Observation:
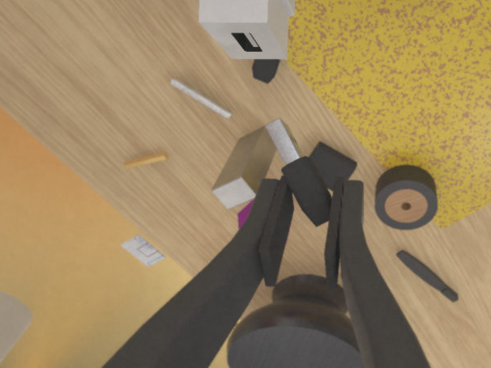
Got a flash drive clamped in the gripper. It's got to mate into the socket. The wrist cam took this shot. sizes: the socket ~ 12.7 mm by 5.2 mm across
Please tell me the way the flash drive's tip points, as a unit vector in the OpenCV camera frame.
[-0.46, -0.89, -0.03]
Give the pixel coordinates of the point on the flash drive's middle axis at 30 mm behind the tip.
[326, 221]
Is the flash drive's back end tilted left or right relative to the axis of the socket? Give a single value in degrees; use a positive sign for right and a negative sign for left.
+28
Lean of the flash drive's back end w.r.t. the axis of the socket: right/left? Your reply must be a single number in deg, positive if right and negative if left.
+28
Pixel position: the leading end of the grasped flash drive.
[276, 125]
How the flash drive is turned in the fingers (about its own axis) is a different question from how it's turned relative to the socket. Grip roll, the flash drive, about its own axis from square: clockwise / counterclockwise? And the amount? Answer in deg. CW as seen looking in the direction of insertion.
clockwise, 1 degree
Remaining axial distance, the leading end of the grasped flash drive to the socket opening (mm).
21.0 mm
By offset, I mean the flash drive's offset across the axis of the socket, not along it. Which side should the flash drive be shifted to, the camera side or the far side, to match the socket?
The camera side, 2.6 mm.
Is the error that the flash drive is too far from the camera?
Yes
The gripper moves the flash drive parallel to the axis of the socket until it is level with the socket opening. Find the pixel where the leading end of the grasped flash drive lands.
[278, 49]
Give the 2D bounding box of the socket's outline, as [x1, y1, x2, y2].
[230, 32, 263, 51]
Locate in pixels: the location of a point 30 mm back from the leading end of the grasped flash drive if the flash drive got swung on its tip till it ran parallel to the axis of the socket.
[274, 233]
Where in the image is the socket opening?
[247, 42]
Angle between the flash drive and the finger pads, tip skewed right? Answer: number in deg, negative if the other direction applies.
-28
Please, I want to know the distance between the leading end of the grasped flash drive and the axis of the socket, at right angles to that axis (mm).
8.7 mm
